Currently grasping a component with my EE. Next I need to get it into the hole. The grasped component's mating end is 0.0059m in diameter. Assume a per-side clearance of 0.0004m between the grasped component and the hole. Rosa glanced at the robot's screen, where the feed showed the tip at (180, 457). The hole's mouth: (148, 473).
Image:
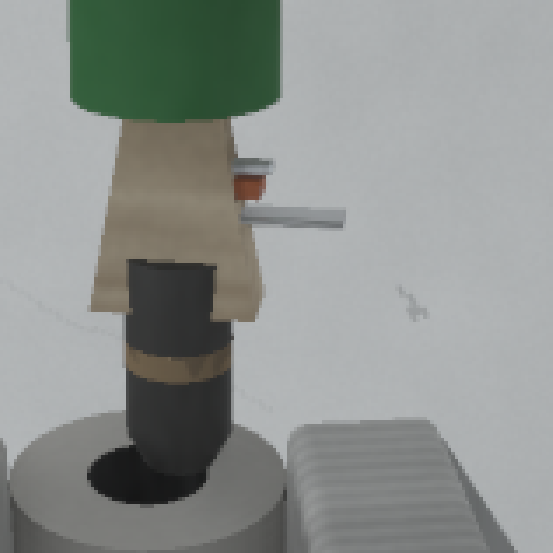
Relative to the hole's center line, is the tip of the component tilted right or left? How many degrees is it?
0.0°

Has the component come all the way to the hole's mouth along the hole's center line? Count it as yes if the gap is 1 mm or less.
yes

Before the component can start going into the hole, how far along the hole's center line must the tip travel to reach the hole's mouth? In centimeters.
0.02 cm

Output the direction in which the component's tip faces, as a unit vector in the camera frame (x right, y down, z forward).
[0.01, 0.97, 0.23]

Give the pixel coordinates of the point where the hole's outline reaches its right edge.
(208, 472)

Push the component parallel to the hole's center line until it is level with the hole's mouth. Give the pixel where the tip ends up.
(180, 459)

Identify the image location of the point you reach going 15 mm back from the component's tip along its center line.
(177, 206)

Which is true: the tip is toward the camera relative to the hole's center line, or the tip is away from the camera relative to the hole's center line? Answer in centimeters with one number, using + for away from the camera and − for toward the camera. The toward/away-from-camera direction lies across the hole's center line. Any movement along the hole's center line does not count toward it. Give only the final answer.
0.14

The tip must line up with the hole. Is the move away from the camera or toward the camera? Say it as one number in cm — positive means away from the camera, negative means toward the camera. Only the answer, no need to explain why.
-0.14

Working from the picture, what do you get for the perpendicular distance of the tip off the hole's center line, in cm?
0.23
